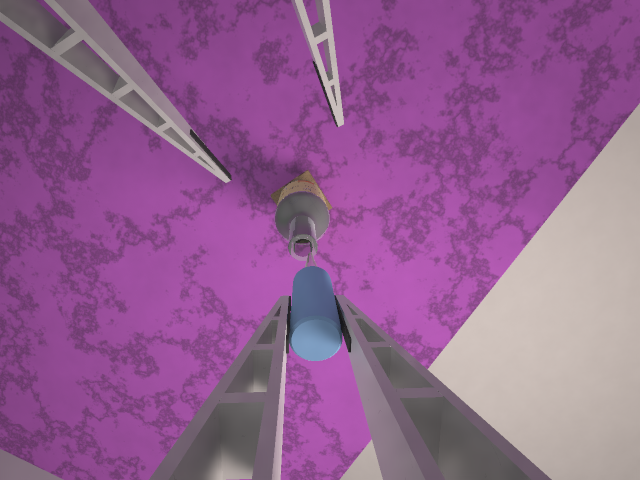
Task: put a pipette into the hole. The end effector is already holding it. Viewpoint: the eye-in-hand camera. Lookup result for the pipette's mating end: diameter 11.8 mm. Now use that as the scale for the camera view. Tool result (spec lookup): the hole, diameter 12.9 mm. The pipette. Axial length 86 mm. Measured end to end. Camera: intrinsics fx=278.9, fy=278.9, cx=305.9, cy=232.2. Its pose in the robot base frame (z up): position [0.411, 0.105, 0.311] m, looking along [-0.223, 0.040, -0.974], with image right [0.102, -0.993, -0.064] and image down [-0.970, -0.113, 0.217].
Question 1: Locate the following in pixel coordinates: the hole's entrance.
(302, 247)
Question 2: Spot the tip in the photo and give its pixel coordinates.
(310, 253)
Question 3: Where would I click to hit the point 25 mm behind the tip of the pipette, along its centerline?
(311, 269)
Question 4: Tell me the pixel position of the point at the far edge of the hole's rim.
(303, 256)
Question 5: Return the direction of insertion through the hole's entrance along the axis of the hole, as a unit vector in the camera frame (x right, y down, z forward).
[-0.02, -0.34, 0.94]
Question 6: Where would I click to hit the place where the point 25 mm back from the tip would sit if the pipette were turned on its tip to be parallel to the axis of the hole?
(311, 271)
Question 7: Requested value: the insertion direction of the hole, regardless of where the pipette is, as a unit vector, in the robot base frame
[0.12, 0.10, -0.99]
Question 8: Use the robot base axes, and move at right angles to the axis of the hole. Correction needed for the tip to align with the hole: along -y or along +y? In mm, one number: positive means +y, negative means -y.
5.1
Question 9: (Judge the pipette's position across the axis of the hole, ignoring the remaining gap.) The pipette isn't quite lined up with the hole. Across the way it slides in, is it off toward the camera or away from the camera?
away
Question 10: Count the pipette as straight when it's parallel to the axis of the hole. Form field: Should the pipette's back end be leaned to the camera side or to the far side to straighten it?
The back end should be leaned 3° to the far side.
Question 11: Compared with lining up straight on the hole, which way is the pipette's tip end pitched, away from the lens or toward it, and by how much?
Away from the lens, 3°
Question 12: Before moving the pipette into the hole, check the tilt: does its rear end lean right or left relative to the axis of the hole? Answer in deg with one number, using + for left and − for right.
1
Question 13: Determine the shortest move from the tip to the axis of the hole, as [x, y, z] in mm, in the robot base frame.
[3.7, 5.1, 1.0]
